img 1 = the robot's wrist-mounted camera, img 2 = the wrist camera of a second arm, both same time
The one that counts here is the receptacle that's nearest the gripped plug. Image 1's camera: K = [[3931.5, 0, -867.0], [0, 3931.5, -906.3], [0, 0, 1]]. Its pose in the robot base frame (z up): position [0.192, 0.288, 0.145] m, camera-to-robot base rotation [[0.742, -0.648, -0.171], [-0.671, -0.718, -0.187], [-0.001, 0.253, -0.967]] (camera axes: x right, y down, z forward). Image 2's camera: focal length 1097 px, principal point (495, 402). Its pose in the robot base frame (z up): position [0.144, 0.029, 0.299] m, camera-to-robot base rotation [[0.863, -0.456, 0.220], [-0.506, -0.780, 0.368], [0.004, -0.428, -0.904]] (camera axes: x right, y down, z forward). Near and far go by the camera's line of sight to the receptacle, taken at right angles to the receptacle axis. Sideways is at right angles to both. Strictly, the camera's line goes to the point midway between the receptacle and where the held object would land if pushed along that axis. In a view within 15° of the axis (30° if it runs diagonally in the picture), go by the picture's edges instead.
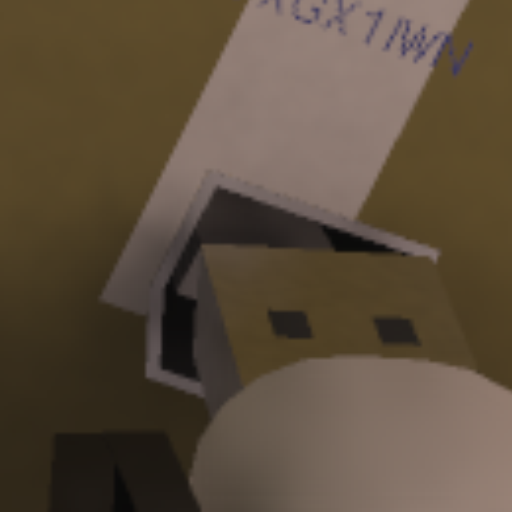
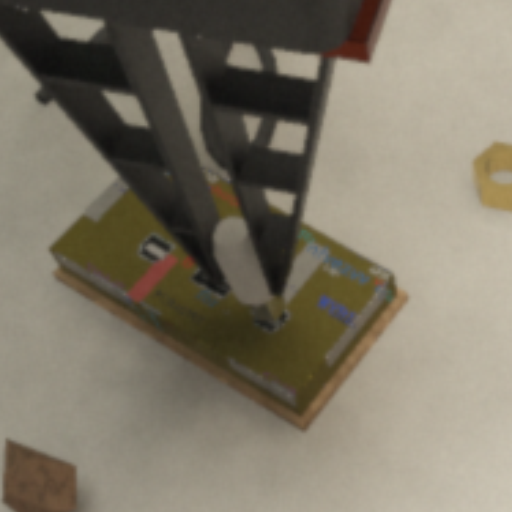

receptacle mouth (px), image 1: (274, 307)
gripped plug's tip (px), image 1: (307, 340)
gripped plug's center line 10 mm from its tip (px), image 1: (359, 493)
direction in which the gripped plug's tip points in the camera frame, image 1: [0.12, -0.20, 0.97]
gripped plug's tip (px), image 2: (270, 310)
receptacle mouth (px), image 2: (270, 317)
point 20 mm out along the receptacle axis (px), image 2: (257, 281)
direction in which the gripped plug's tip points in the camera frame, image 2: [0.10, 0.49, 0.87]
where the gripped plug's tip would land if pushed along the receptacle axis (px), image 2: (272, 315)
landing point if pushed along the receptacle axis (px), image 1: (283, 293)
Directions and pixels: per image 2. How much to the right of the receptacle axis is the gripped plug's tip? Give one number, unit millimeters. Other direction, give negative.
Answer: +0.6
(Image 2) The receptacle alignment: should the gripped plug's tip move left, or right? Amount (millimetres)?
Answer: 0.6 mm left
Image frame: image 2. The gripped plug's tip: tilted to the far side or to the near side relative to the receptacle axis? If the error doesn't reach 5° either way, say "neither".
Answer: near side
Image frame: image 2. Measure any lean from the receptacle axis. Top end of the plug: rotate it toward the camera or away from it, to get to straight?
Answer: Toward
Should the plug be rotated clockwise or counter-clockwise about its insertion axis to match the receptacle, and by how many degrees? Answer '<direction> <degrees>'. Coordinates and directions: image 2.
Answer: clockwise 21
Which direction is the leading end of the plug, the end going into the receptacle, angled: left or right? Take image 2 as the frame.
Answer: right
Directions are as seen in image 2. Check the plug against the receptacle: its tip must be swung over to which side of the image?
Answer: Left
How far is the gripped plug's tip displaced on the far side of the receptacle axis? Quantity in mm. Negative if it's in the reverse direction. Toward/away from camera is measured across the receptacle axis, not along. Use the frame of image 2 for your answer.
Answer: +0.3
